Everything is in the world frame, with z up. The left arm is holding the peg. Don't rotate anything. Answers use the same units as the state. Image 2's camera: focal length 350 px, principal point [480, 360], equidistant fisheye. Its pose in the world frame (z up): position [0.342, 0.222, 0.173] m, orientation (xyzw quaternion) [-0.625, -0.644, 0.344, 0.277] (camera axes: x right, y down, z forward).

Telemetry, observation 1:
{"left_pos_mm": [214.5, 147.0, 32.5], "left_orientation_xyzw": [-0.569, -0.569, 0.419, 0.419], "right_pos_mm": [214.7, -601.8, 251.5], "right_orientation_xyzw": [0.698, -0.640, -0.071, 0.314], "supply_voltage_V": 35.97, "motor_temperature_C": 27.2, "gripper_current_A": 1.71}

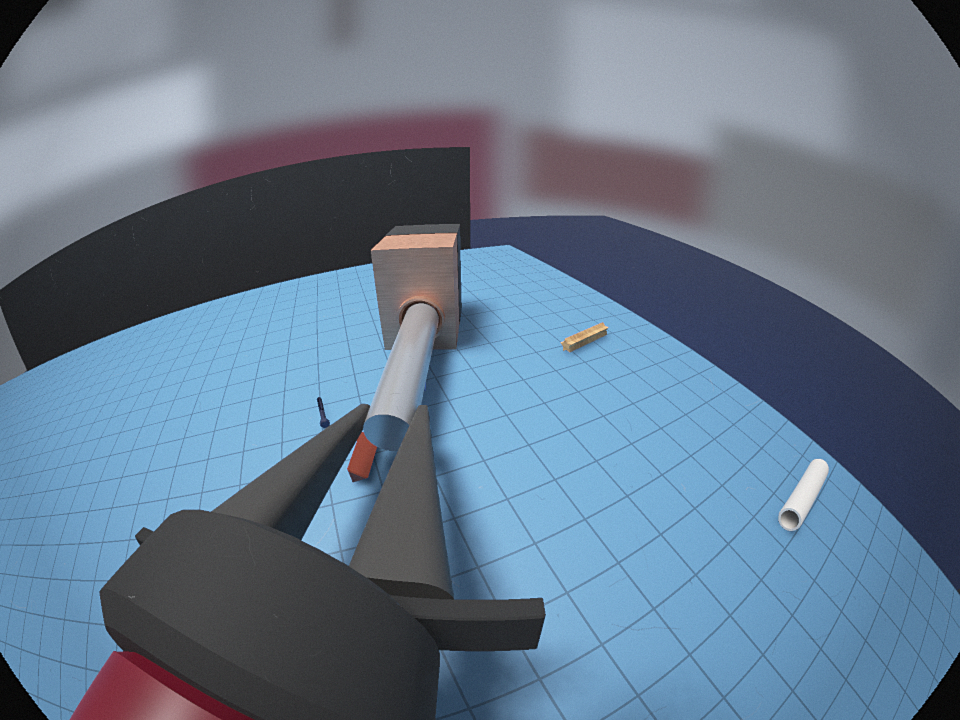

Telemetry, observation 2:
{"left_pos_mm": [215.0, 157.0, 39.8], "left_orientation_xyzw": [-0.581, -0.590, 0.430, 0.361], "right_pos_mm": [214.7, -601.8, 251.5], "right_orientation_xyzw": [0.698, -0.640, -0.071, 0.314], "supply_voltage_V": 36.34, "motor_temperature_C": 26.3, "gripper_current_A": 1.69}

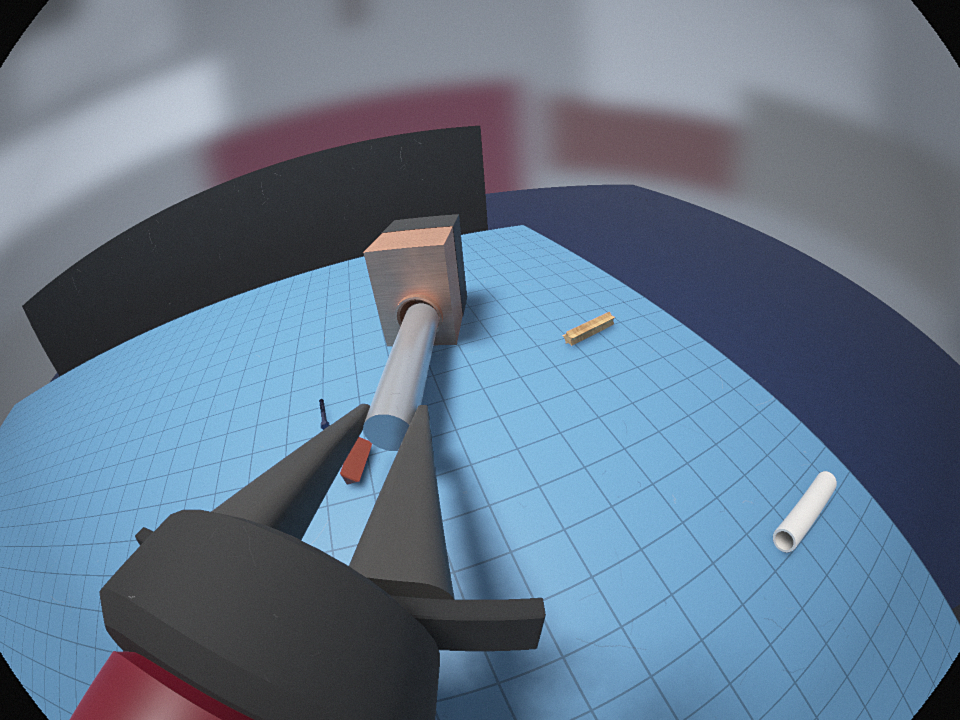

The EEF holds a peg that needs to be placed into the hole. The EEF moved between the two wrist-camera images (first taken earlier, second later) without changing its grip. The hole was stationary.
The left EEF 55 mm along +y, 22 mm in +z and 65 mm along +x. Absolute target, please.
[280.0, 212.0, 61.8]
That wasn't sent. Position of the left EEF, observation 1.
[214.5, 147.0, 32.5]
